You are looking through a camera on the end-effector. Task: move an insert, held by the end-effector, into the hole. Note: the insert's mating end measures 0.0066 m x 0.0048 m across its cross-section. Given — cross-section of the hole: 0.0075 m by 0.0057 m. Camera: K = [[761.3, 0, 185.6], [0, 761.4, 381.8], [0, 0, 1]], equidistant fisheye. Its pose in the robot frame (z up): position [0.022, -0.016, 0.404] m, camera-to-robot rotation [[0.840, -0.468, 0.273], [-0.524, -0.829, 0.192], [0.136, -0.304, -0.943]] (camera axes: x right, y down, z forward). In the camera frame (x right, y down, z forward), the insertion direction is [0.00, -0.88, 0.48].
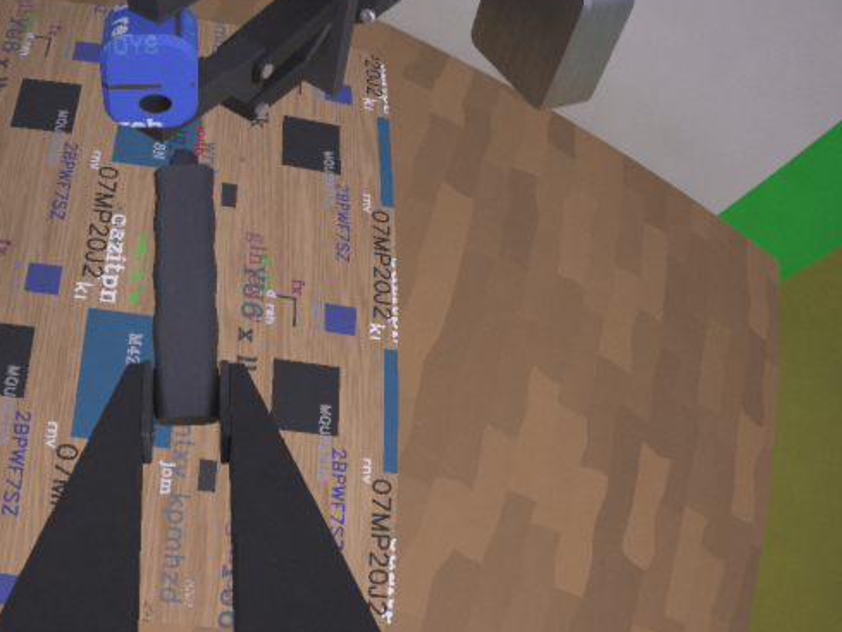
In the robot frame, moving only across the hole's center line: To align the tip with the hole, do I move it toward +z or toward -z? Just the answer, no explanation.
-z
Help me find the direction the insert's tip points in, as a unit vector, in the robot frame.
[0.52, 0.85, 0.01]
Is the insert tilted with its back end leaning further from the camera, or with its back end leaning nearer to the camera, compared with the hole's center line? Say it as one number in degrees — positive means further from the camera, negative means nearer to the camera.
11
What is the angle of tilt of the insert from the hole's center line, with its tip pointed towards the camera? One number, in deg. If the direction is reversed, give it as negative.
11
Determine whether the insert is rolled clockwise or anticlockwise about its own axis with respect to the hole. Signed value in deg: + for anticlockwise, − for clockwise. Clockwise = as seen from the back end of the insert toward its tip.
6
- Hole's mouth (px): (155, 104)
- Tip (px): (183, 154)
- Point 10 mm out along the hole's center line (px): (154, 132)
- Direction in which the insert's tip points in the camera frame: [-0.01, -0.95, 0.30]
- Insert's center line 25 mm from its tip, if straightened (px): (184, 241)
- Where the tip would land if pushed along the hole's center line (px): (183, 104)
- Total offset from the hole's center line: 7 mm
